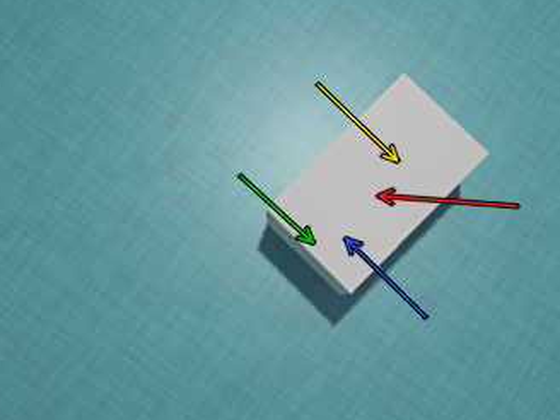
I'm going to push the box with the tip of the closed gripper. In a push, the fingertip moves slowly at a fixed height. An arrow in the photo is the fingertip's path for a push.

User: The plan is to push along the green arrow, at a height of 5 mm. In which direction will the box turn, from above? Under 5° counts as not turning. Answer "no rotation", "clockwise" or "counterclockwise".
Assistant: counterclockwise
